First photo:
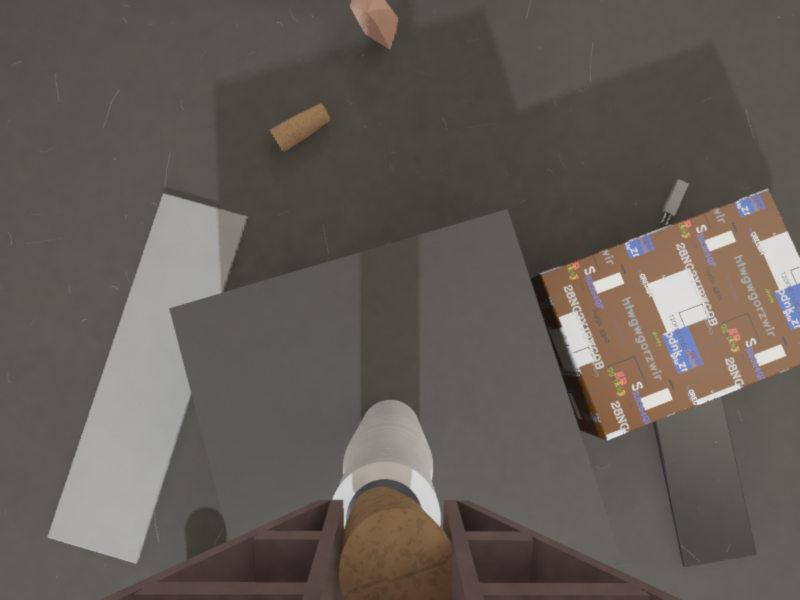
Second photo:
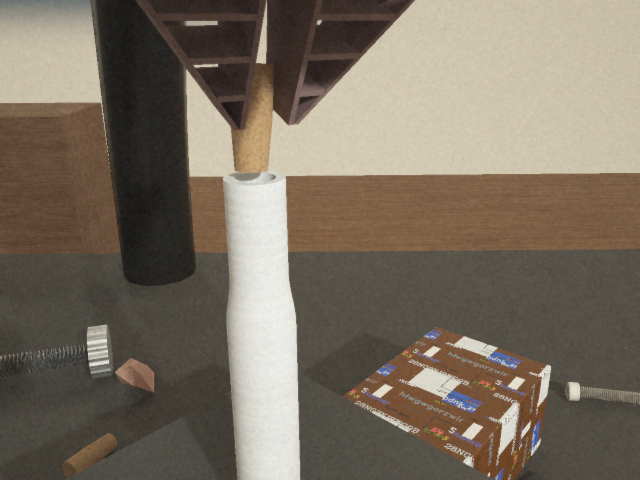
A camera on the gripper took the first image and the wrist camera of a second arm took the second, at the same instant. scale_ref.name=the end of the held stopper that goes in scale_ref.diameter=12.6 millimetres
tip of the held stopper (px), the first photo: [380, 518]
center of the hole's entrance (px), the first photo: [384, 518]
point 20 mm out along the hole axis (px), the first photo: [382, 559]
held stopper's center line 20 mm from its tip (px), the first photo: [390, 546]
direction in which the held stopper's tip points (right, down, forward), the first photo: [-0.10, 0.18, 0.98]
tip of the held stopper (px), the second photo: [251, 170]
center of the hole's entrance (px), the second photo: [254, 177]
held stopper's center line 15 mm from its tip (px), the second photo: [251, 119]
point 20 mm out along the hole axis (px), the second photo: [251, 110]
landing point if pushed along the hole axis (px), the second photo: [251, 177]
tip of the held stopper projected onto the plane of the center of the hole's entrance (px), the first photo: [381, 514]
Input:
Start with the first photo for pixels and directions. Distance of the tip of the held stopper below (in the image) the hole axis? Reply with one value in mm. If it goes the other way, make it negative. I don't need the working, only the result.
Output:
-0.7
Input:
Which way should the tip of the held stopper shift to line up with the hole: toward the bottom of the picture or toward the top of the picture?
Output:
down
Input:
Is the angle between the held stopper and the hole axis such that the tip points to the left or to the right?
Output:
left
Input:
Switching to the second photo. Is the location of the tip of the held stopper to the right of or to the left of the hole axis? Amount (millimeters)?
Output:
left, 0.8 mm
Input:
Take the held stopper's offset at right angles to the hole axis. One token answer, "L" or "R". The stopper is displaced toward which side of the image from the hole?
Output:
L
